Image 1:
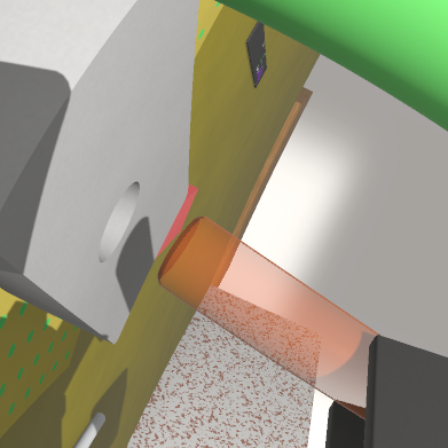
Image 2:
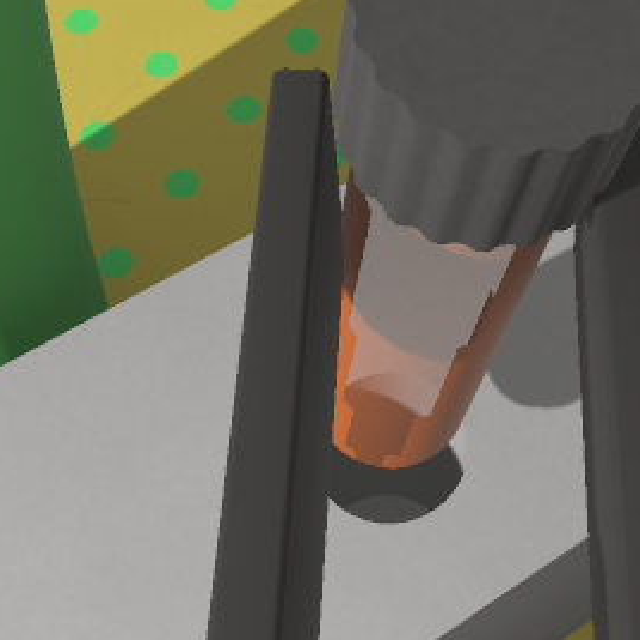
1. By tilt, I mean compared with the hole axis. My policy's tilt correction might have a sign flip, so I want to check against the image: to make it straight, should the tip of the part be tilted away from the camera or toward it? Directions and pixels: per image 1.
The tip should be tilted toward the camera.
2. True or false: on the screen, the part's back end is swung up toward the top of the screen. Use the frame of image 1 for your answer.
False
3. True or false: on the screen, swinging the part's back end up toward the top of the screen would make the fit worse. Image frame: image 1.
False
